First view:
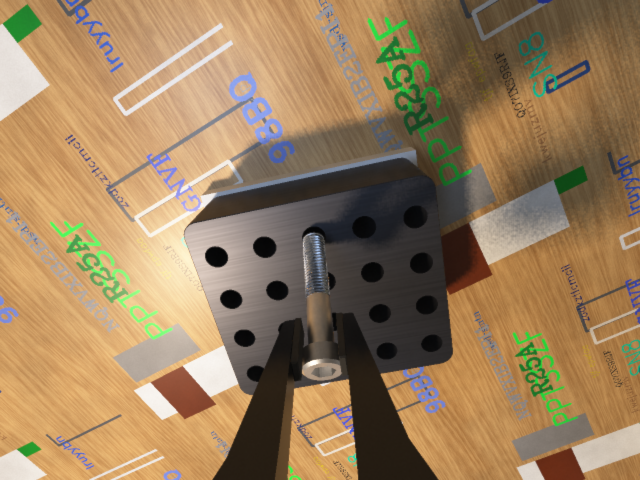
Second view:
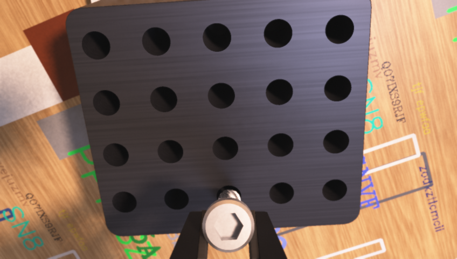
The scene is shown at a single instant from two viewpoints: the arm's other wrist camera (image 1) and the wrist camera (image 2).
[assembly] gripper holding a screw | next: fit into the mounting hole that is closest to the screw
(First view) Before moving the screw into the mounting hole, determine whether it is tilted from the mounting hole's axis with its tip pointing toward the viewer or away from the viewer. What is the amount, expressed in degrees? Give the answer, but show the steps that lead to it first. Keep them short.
If it were straight, the screw would be seen about 22° from end-on
It's seen about 46° from end-on
Its back end leans 46 - 22 = 24° away from the viewer, so its tip points toward the viewer
=> toward, 24°
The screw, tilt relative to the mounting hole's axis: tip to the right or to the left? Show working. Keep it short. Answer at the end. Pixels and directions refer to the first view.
Tip at (313,239)
50 mm back along its center line: (321,338)
If it were straight, that would be at (311,295)
The difference has a component of 12.1 px to the right
At about 2.86 px/mm, that's 12.1 / 2.86 = 4.2 mm
Its back end leans asin(4.2 / 50) = 5° that way, so its tip points to the left
=> left
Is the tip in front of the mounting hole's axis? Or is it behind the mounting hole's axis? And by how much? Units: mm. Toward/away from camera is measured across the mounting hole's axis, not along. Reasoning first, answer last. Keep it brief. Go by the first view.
The first view: tip at (313,239), mounting hole at (313,237)
The second view: tip at (229,200), mounting hole at (228,196)
Let g be the gap along the axis, d the offset away from the first view's camera, and s the offset to the right in the first view
s ≈ -0.2 mm
In the first view it looks 1.0 mm out along the axis: 0.37 g + 0.93 d = 1.0
In the second view it looks 1.9 mm out along the axis: 0.52 g - 0.84 d - 0.16 s = 1.9
Solving: g = 3.2 mm, d = -0.2 mm
=> in front, 0.2 mm
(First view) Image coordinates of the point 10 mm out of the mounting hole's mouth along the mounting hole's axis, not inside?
(313,245)
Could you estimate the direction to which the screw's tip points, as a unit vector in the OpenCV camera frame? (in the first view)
[-0.07, -0.72, 0.69]
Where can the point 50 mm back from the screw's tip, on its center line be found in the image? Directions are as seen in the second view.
(228,219)
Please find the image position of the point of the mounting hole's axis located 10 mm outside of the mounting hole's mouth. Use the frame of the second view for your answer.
(228,208)
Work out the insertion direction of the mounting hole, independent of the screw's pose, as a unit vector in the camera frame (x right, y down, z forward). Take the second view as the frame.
[0.00, -0.37, 0.93]
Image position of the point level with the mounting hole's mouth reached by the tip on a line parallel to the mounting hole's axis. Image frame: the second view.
(229,196)
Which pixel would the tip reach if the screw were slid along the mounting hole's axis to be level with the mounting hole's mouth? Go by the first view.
(313,237)
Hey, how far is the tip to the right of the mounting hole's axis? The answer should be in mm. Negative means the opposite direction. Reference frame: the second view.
0.1
